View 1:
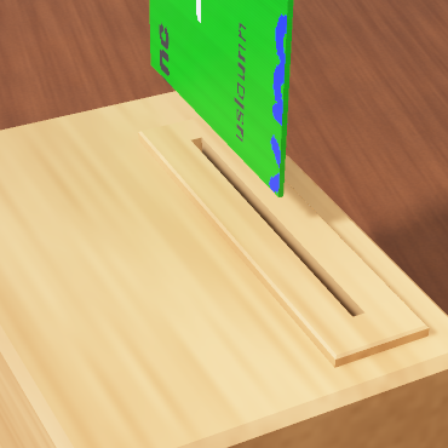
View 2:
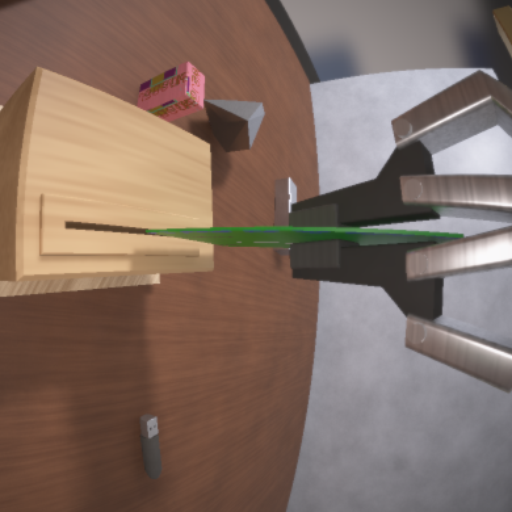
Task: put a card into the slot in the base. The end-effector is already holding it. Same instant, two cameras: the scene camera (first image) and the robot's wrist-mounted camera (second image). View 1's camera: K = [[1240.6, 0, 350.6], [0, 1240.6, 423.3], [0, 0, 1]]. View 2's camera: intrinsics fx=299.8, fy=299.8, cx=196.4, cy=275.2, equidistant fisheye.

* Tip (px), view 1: (211, 126)
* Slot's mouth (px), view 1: (270, 219)
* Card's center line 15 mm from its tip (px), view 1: (212, 40)
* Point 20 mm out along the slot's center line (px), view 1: (271, 105)
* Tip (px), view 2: (192, 239)
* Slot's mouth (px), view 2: (139, 231)
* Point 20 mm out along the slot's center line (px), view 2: (188, 224)
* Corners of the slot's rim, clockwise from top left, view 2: (66, 220), (189, 233), (189, 238), (65, 228)
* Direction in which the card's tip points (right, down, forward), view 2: [-0.84, -0.06, 0.53]
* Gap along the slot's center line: 3.4 mm
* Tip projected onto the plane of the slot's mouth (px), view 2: (185, 240)
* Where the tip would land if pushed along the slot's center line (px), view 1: (212, 143)

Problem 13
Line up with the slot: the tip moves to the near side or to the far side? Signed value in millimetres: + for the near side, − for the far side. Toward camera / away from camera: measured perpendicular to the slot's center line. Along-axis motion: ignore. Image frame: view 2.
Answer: +24.4

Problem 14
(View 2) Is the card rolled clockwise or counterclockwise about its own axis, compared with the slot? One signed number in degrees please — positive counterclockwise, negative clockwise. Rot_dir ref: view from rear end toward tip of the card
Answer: -2

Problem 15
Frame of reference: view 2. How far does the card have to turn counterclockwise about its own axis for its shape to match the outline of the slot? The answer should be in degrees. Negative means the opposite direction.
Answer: +2

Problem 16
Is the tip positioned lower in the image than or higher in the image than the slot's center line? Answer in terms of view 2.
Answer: Lower

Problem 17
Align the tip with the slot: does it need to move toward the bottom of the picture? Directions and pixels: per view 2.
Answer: No

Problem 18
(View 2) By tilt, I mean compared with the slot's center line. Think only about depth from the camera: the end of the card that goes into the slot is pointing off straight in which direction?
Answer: Toward the camera

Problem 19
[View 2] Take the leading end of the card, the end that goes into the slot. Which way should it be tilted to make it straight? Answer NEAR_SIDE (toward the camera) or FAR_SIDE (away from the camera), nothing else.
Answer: FAR_SIDE

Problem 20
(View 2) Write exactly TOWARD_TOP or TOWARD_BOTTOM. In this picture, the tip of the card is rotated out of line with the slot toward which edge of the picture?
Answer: TOWARD_TOP

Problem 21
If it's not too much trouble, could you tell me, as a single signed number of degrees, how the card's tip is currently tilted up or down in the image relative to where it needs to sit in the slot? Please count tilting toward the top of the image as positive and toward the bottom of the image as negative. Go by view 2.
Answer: +4°
